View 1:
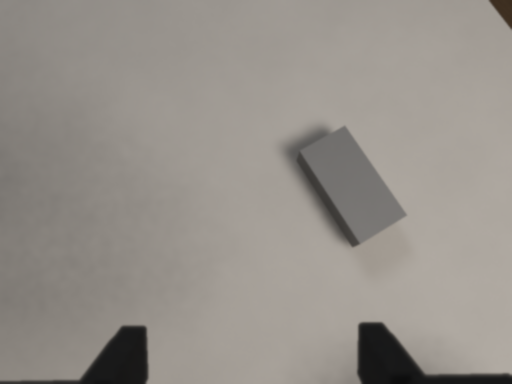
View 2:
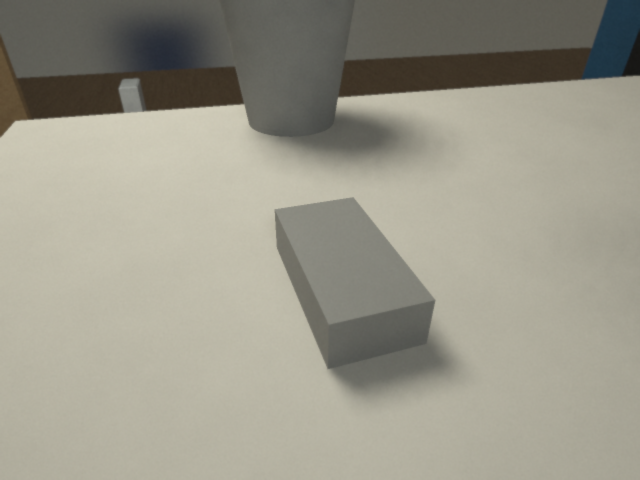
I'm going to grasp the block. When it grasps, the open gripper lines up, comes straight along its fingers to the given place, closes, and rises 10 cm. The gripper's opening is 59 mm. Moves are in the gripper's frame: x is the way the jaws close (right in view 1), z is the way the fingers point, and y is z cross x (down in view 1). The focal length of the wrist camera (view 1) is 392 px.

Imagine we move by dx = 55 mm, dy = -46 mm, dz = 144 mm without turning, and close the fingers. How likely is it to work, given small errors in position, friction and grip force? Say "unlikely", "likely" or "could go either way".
likely

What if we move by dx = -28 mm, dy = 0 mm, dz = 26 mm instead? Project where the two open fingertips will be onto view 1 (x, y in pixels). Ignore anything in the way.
[85, 316] and [256, 313]

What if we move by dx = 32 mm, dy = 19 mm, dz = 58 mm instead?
[259, 324] and [394, 322]

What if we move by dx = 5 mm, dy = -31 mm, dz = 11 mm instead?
[169, 236] and [364, 233]

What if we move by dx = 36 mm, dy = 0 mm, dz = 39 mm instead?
[268, 299] and [422, 297]
